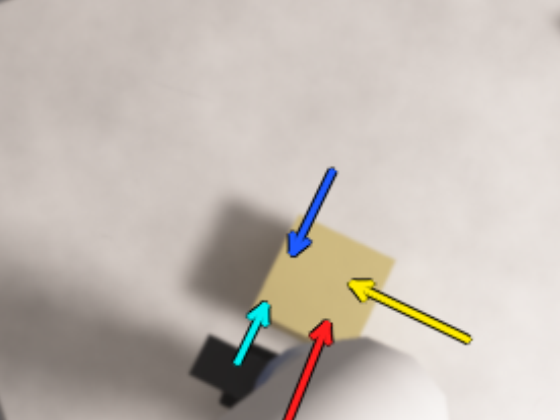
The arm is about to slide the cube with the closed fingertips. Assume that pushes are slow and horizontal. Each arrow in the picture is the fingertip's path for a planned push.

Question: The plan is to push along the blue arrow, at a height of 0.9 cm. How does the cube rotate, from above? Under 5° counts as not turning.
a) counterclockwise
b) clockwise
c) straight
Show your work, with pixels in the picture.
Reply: The push goes from (332, 171) to (292, 252).
In the picture, it goes mostly down.
The center of mass is at (321, 289).
The push's line passes left of the center of mass.
Pushing down, left of the center of mass, turns it counterclockwise.
Answer: a
